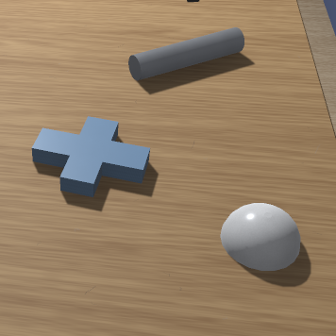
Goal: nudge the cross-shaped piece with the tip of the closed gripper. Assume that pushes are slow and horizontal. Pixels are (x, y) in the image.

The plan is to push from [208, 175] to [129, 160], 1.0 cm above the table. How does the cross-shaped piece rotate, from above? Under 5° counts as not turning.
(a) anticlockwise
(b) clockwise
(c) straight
c
